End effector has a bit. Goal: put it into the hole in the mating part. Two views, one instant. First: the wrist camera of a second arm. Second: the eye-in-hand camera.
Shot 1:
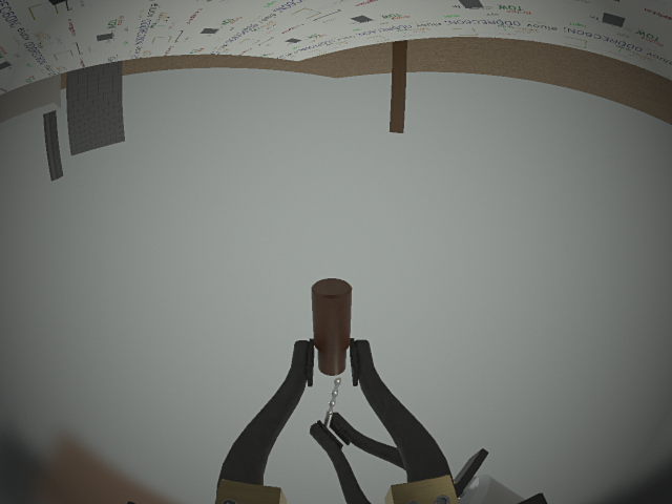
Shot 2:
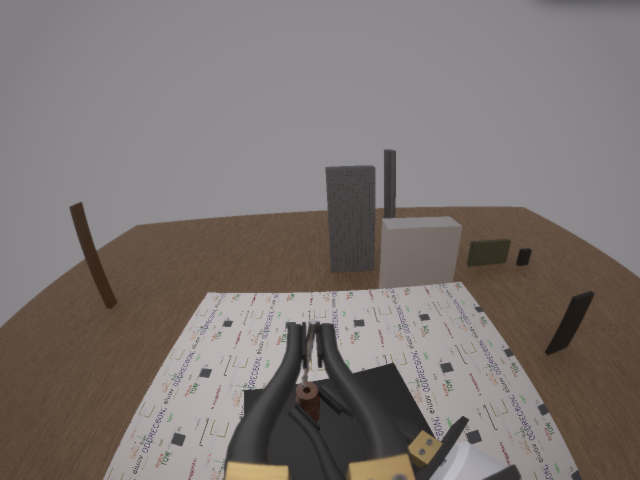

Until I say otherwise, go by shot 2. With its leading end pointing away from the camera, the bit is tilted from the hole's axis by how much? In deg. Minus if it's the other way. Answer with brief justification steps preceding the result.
If it were straight, the bit would be seen about 29° from end-on
It's seen about 34° from end-on
Its back end leans 34 - 29 = 5° away from the camera, so its leading end points towards the camera
Answer: -5
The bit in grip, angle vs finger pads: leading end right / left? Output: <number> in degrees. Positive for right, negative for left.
-7
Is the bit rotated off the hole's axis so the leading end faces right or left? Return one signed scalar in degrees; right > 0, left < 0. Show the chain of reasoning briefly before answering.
Leading end at (303, 386)
50 mm back along its center line: (312, 327)
If it were straight, that would be at (299, 333)
The difference has a component of 13.8 px right
At about 2.19 px/mm, that's 13.8 / 2.19 = 6.3 mm
Its back end leans asin(6.3 / 50) = 7° that way, so its leading end points left
Answer: -7
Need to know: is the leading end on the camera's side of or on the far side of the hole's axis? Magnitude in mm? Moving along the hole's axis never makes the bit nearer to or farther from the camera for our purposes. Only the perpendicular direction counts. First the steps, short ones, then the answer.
Shot 2: leading end at (303, 386), hole at (306, 390)
Shot 1: leading end at (337, 379), hole at (332, 366)
Let g be the gap along the axis, d the offset away from shot 2's camera, and s the offset to the right in shot 2
s ≈ -2.1 mm
In shot 2 it looks 2.4 mm out along the axis: 0.47 g + 0.88 d + 0.01 s = 2.4
In shot 1 it looks 7.0 mm out along the axis: 0.71 g - 0.56 d + 0.43 s = 7.0
Solving: g = 9.4 mm, d = -2.2 mm
Answer: Camera's side, 2.2 mm
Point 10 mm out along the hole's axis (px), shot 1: (332, 379)
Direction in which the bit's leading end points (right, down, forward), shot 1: [0.15, -0.93, -0.33]
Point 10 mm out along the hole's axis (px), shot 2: (306, 382)
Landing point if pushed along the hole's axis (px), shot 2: (303, 393)
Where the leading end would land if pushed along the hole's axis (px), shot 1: (338, 366)
